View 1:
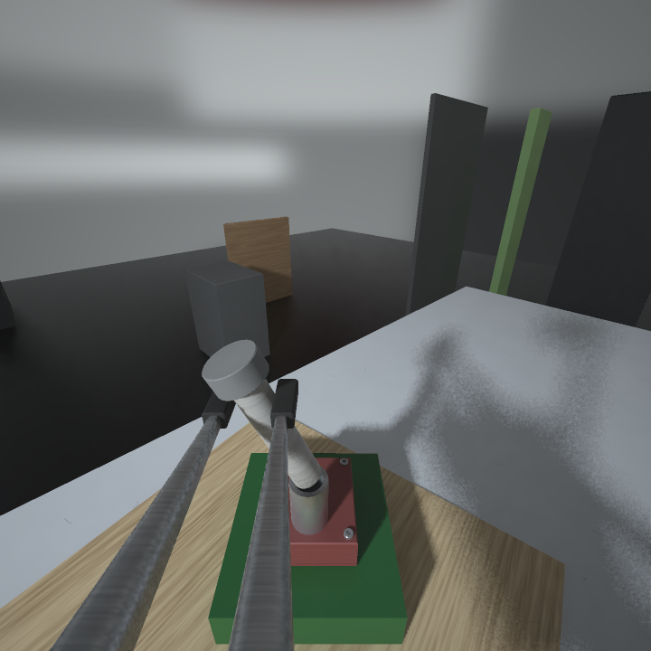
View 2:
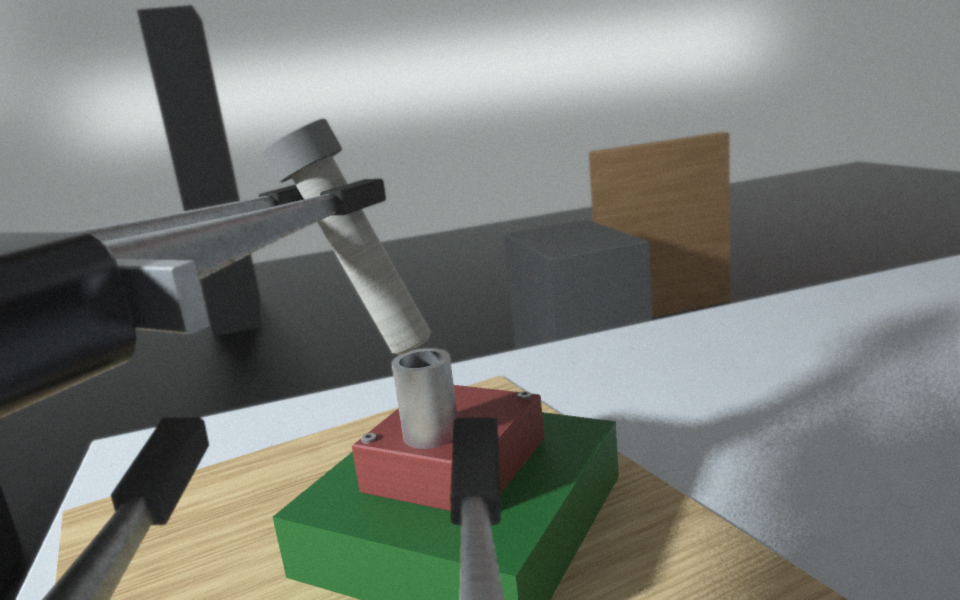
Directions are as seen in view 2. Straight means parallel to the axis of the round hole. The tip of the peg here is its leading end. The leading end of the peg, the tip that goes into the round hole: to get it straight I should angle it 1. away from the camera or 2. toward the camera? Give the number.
1
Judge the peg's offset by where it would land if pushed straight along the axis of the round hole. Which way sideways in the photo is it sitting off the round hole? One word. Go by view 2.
left
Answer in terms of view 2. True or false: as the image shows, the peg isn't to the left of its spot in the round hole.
False
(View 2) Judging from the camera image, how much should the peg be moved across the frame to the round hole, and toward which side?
2 mm toward the right
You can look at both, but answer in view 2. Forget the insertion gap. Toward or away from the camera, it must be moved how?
Away from the camera
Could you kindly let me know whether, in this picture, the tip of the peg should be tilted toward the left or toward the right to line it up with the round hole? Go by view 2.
The tip should be tilted toward the left.
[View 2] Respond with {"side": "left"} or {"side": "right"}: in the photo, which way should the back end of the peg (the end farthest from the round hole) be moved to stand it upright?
{"side": "right"}
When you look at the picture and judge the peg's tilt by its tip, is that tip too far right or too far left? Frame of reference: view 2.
The tip is too far right.
